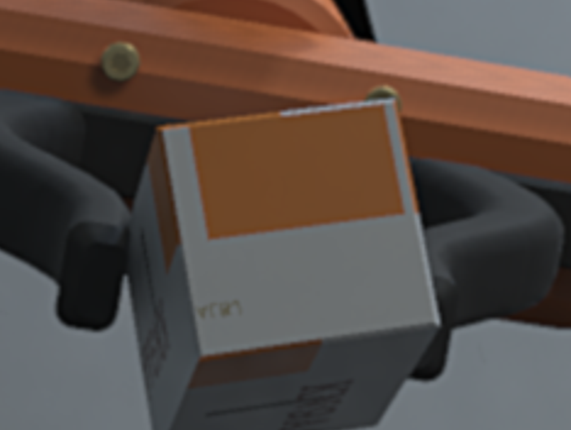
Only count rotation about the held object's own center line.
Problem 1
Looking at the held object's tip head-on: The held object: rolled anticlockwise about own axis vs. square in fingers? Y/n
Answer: yes
